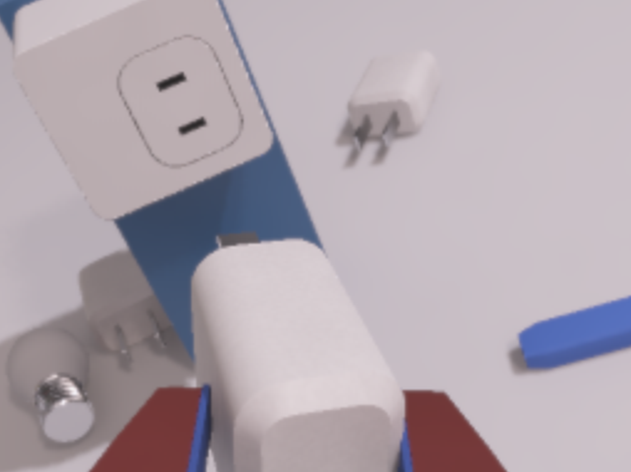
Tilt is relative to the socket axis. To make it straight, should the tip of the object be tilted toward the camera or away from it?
The tip should be tilted 2° toward the camera.
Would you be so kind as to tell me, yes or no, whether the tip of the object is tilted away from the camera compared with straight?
Yes
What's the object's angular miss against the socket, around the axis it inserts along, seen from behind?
21 degrees clockwise
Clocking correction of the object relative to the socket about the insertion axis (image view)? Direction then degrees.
CCW 21 deg
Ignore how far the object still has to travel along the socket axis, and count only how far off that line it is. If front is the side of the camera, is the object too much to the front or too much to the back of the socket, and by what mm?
Too much to the front, 4 mm.
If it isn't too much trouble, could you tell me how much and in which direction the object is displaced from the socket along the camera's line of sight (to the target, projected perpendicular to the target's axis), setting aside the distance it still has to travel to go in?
4 mm toward the camera
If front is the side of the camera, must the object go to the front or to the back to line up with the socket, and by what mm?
To the back, 4 mm.
